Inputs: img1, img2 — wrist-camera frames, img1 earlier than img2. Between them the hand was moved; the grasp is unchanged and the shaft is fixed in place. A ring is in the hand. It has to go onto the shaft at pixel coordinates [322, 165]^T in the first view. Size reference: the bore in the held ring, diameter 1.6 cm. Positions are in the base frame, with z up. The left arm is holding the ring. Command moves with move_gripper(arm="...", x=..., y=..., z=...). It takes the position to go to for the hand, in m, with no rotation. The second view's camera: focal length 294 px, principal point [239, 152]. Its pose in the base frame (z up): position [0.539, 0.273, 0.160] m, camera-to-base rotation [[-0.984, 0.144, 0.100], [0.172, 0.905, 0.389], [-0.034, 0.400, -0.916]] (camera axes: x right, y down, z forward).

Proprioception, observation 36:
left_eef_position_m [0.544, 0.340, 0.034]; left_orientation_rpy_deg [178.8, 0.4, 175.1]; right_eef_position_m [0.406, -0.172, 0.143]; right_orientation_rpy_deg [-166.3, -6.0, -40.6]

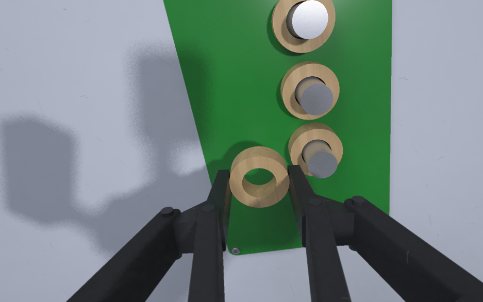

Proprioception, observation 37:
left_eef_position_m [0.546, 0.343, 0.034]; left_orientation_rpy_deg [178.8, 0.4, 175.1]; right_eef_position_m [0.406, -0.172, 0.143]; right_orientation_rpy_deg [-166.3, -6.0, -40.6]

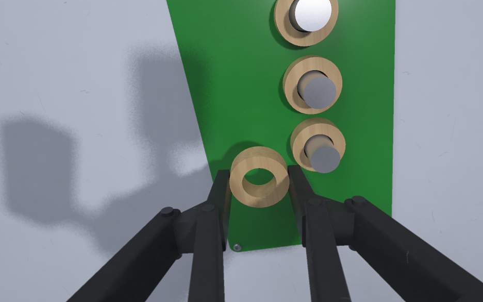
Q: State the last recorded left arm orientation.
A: [178.8, 0.4, 175.1]
